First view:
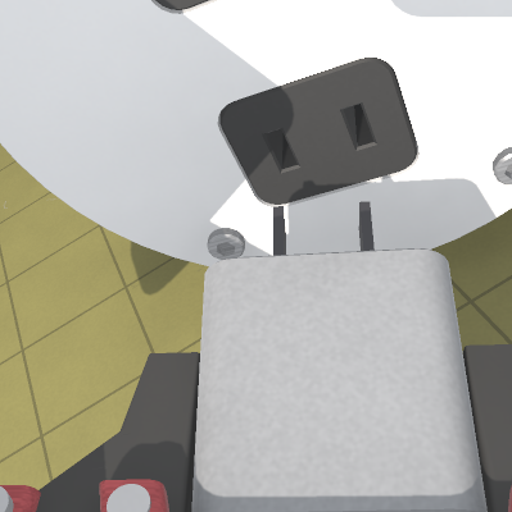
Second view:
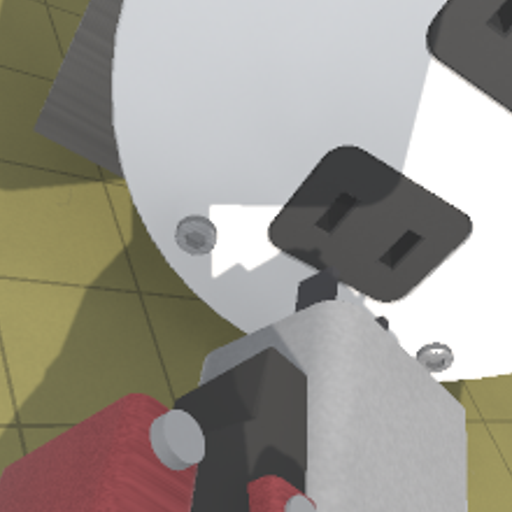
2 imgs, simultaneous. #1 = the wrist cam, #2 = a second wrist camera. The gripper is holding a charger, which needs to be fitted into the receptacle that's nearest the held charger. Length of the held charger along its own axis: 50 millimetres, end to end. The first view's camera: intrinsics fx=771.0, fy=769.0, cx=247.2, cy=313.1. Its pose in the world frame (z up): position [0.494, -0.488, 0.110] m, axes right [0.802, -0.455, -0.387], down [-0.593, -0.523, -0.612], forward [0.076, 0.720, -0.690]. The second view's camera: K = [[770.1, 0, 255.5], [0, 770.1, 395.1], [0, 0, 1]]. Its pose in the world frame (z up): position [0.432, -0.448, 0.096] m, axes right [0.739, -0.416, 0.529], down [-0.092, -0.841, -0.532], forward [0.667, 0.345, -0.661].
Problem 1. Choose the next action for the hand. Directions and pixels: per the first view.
Swing the charger's back end 8° toward the viewer, pivoting on its leading end. Twist it 17° anticlockwise, as seen from its back end. Move the charger 5.0 mm toward the viewer. Then guide it straight in.

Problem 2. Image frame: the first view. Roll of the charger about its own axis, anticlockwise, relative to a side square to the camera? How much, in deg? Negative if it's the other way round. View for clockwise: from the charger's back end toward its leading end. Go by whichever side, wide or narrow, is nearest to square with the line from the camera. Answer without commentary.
0
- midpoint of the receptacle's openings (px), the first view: (319, 139)
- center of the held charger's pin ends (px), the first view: (321, 216)
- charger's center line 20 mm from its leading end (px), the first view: (327, 328)
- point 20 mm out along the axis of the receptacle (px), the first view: (321, 227)
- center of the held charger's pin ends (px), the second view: (344, 299)
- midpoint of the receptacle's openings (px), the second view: (368, 232)
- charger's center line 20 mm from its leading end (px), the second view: (334, 408)
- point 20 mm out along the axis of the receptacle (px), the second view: (375, 321)
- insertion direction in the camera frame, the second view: [0.05, -0.76, 0.65]
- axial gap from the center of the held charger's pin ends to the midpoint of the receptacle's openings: 12.1 mm
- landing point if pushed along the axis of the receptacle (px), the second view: (342, 248)
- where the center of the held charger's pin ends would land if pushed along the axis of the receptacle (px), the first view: (320, 165)

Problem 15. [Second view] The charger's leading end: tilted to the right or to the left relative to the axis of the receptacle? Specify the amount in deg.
6° right

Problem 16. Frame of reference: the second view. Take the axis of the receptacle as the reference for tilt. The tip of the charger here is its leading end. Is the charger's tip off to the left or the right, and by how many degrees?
The right, 6°
